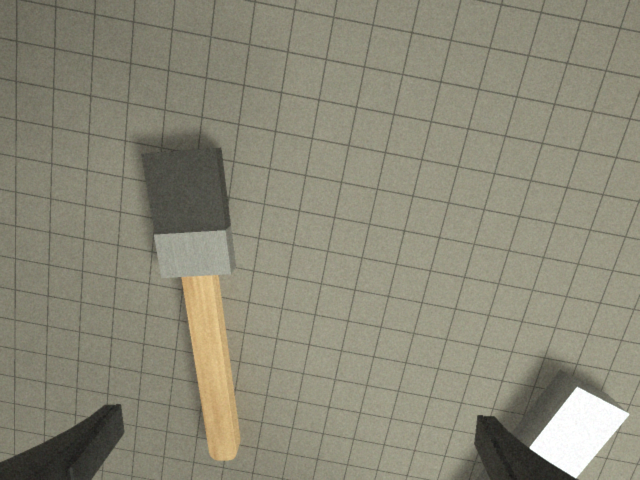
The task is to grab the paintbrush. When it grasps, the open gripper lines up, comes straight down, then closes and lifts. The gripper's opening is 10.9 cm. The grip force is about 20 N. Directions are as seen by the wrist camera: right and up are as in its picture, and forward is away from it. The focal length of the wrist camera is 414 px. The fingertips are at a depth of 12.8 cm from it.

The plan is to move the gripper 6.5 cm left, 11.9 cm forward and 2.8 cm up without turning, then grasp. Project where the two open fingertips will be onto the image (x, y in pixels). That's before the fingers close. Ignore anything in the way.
(109, 285) and (290, 289)

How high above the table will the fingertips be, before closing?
0.7 cm

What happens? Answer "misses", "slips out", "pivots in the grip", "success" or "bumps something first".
success

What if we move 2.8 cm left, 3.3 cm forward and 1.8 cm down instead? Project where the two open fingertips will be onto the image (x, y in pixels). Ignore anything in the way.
(93, 426) and (371, 435)

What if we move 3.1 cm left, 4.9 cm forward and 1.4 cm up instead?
(105, 336) and (358, 343)

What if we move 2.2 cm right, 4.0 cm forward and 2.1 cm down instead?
(224, 427) and (493, 435)
